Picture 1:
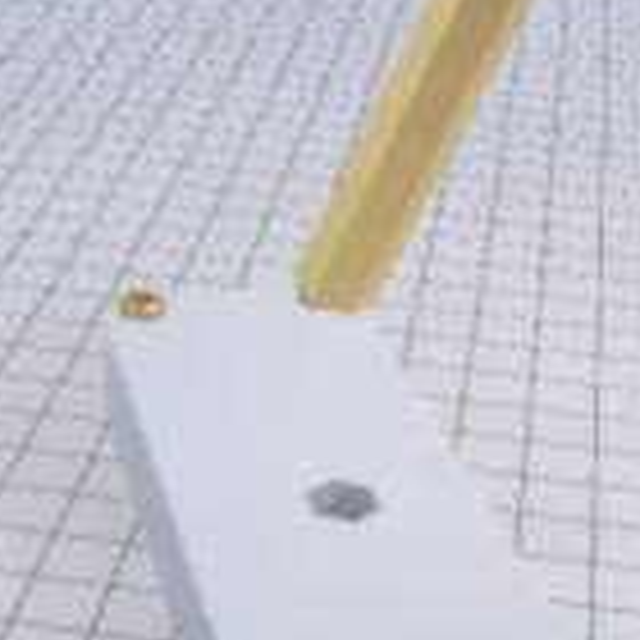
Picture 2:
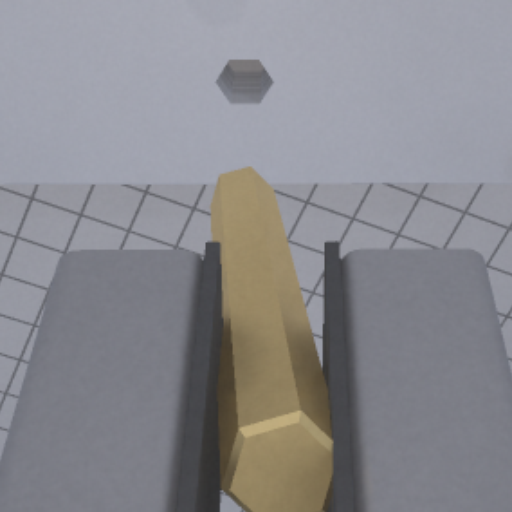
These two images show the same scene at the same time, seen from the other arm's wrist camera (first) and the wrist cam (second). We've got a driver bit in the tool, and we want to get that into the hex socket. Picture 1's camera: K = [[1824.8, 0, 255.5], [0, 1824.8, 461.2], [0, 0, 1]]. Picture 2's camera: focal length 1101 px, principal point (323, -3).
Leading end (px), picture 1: (330, 295)
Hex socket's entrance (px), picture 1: (343, 500)
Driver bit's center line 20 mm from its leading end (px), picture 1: (413, 130)
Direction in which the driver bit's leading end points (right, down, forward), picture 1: [-0.40, 0.78, 0.48]
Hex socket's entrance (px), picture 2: (244, 82)
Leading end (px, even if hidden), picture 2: (241, 196)
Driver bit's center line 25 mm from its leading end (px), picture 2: (250, 250)
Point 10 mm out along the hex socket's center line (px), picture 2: (241, 114)
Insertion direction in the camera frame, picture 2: [-0.02, -0.42, 0.91]
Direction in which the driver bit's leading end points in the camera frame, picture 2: [-0.11, -0.08, 0.99]
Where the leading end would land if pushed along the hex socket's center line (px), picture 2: (248, 101)
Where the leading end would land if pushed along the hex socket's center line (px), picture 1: (314, 506)

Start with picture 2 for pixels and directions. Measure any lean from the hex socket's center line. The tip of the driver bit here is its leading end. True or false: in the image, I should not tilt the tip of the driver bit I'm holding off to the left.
True

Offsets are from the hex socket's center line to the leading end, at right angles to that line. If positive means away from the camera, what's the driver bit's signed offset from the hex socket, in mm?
+3.5 mm

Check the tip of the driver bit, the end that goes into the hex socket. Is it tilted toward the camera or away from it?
Away from it

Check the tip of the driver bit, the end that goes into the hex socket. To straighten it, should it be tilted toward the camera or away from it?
Toward the camera

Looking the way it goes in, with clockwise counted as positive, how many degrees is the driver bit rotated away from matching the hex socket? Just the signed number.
-13

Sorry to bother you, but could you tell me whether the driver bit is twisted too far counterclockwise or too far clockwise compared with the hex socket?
Counterclockwise

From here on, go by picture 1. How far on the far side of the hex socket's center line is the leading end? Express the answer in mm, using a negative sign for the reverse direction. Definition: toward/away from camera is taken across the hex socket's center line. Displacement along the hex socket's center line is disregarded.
-1.7

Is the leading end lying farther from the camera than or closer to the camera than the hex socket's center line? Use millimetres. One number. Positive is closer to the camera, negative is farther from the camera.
1.7
